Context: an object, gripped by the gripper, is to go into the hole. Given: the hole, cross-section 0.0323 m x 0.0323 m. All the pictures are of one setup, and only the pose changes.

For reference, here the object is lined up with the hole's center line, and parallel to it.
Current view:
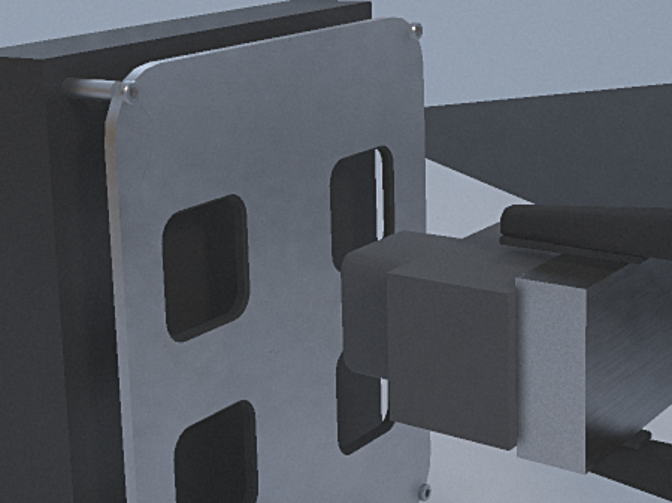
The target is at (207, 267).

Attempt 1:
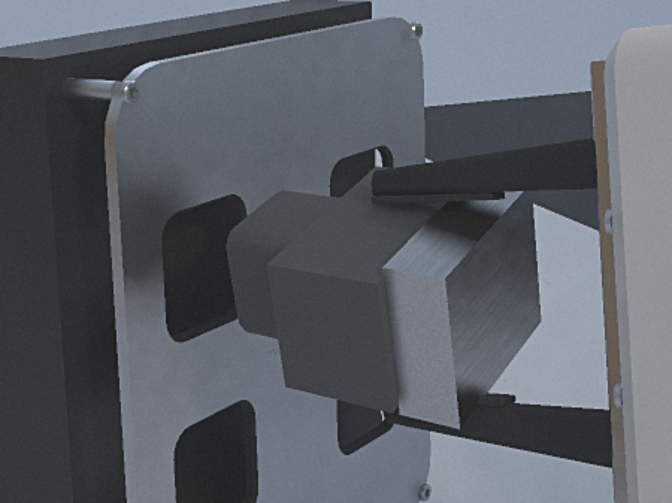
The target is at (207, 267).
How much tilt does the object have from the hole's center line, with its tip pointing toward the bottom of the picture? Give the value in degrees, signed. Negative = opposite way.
0.0
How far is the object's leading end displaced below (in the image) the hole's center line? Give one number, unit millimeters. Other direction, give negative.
-4.4
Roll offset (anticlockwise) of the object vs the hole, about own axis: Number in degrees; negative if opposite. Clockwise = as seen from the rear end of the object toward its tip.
13.2
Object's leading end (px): (261, 259)

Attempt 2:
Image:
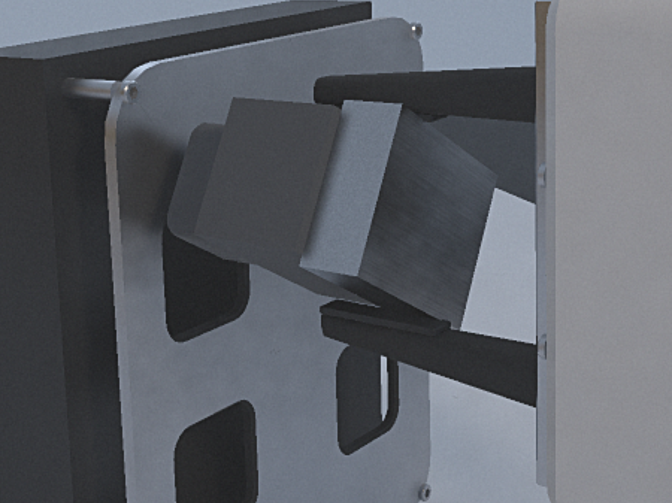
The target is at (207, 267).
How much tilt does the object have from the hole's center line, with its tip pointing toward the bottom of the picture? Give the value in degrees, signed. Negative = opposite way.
0.0
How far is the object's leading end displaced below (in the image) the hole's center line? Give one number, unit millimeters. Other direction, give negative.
-19.0
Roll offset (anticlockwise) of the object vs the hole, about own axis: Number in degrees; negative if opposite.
-29.6
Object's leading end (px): (211, 191)
